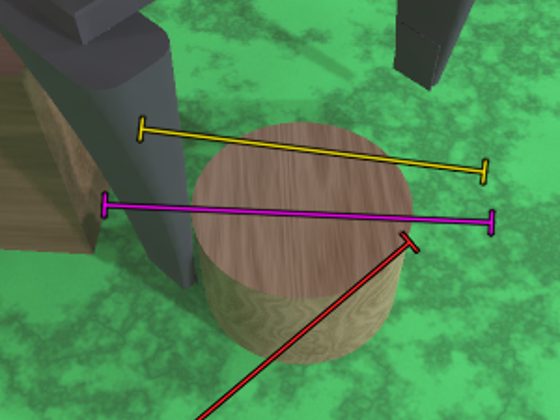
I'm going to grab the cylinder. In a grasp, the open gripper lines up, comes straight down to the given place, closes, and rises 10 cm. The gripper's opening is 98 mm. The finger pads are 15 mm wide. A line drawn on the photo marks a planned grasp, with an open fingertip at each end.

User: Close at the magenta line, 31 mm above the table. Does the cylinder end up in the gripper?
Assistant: Yes.
